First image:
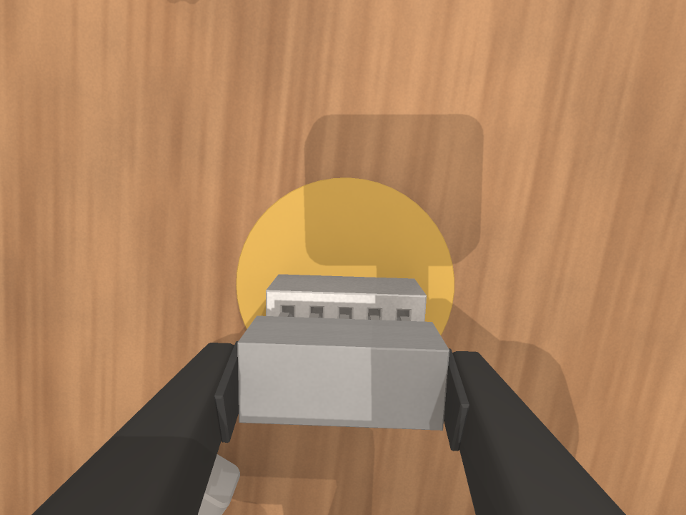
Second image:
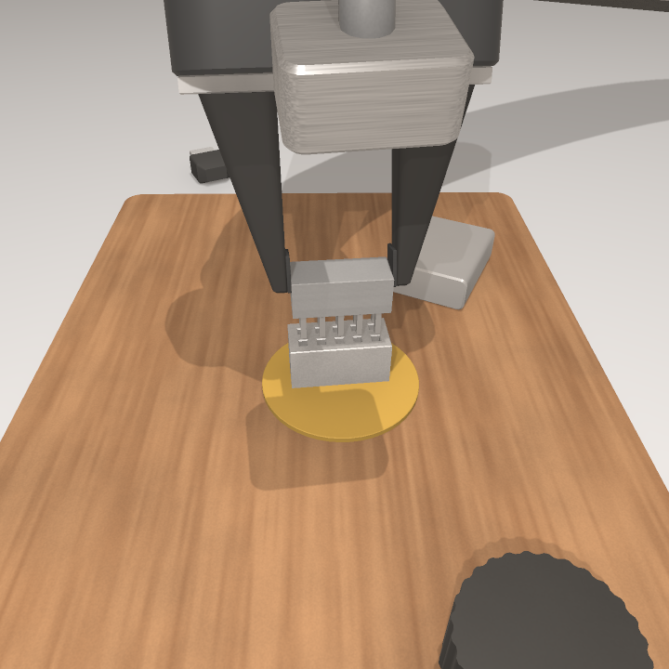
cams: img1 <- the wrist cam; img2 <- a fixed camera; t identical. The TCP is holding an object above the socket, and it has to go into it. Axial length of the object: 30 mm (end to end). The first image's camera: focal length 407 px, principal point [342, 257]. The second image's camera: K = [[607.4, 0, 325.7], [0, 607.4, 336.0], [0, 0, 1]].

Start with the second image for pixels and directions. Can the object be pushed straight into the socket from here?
Yes. It's lined up and straight, so slide it straight in.
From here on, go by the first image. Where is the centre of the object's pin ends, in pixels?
[344, 333]
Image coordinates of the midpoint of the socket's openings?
[344, 328]
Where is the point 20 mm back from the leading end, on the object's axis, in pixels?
[342, 365]
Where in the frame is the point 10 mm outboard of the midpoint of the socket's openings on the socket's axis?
[344, 341]
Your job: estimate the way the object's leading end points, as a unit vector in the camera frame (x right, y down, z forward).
[0.02, -0.17, 0.98]
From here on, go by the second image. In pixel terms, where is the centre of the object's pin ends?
[339, 328]
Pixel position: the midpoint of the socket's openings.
[338, 334]
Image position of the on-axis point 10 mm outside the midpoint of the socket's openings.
[339, 316]
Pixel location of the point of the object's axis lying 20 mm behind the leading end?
[340, 290]
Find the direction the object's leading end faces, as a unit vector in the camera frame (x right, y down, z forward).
[0.00, 0.77, 0.64]
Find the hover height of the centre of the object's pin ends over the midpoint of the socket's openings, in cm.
0.35
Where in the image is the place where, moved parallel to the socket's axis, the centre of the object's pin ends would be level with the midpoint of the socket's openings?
[339, 334]
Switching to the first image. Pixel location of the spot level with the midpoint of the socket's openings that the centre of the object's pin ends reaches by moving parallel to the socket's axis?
[344, 328]
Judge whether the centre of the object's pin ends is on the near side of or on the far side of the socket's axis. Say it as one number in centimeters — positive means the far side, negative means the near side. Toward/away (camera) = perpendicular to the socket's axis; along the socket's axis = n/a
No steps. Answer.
0.01
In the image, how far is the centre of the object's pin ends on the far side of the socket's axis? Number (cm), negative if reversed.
0.01
